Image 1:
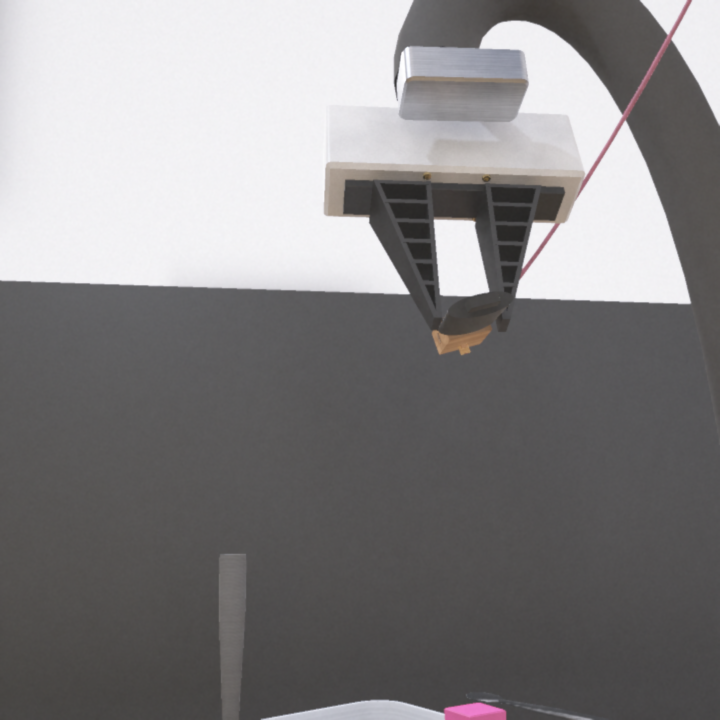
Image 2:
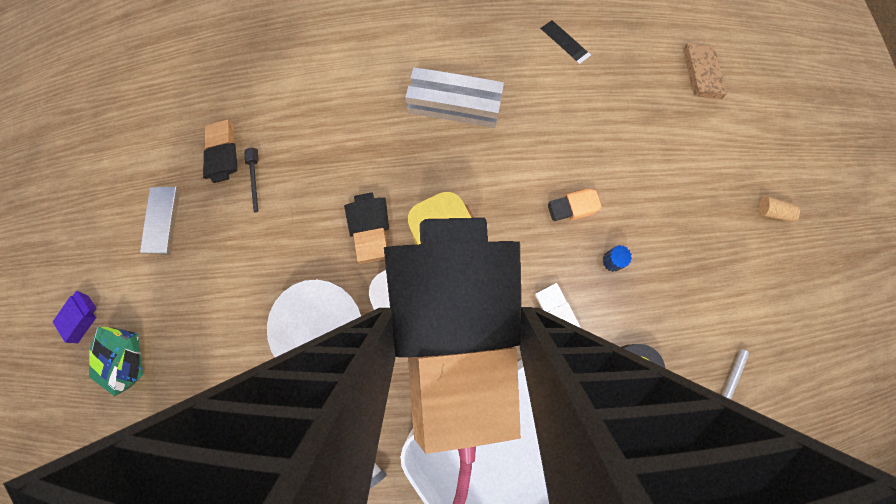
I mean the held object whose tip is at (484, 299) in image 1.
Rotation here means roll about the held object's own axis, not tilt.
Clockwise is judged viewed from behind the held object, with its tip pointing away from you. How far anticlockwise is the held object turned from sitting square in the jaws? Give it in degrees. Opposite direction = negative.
-17
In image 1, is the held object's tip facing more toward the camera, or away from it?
Toward
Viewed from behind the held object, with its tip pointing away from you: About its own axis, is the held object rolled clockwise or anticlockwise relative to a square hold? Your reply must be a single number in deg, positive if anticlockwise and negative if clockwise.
-17
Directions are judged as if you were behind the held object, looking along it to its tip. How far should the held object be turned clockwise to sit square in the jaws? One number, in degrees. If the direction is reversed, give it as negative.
-17
